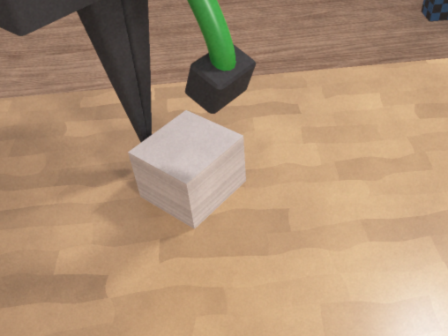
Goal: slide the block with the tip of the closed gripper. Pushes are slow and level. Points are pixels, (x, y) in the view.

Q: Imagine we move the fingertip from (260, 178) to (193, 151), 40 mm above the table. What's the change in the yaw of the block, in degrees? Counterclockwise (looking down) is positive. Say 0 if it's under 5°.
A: 0
